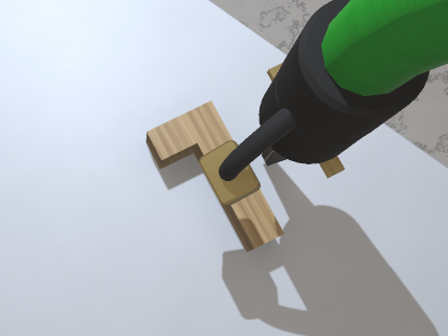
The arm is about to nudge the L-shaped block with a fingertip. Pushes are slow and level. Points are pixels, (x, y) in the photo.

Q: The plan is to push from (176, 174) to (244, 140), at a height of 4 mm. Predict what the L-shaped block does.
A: It slides, and turns clockwise by about 35° (seen from above).

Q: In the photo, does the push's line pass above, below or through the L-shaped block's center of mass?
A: Above it

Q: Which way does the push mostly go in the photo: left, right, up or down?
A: right
